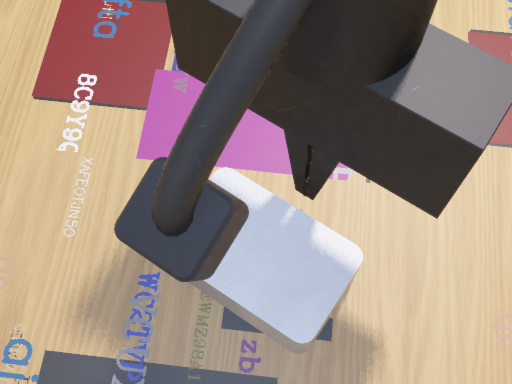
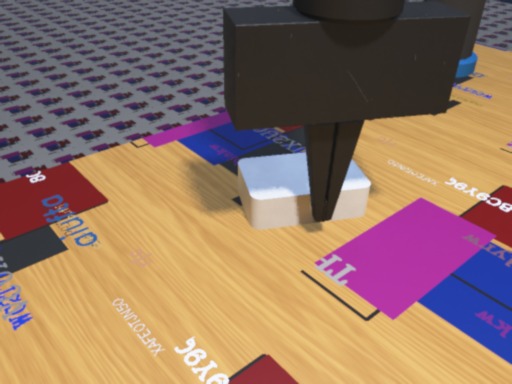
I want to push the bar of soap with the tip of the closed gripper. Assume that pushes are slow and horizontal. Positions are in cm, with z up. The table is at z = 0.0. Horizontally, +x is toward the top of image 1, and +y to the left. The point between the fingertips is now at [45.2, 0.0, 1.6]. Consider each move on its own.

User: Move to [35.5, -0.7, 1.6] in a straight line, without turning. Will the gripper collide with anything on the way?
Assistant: Yes.

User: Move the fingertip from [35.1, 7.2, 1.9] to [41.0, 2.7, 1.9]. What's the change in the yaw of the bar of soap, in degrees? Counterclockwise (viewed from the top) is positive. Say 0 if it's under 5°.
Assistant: 0

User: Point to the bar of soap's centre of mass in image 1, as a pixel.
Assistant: [261, 258]

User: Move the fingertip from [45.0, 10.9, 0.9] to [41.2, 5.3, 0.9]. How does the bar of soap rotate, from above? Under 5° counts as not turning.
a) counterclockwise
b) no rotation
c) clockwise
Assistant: a

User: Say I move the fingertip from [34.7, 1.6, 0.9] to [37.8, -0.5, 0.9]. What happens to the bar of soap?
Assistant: It slides, and turns counterclockwise by about 15° (seen from above).

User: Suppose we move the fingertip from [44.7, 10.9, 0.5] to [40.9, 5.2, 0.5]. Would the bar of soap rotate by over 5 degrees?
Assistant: Yes.

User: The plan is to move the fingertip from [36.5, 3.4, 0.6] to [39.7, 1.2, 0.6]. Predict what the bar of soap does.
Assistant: It slides, and turns counterclockwise by about 20° (seen from above).

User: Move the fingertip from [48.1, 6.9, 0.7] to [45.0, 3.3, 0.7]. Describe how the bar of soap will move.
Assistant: It slides, and turns clockwise by about 10° (seen from above).

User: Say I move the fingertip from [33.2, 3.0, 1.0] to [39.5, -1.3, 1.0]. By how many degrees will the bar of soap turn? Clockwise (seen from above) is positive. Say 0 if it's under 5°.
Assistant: -32

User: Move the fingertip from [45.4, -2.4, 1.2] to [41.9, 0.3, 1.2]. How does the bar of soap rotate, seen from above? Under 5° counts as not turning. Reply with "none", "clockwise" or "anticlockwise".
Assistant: clockwise

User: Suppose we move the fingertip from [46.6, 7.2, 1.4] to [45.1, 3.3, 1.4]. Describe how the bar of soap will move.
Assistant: It slides, and turns clockwise by about 15° (seen from above).

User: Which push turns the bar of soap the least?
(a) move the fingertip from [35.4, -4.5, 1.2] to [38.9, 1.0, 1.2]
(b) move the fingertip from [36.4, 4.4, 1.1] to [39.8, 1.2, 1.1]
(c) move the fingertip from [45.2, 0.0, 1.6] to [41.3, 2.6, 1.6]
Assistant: (c)
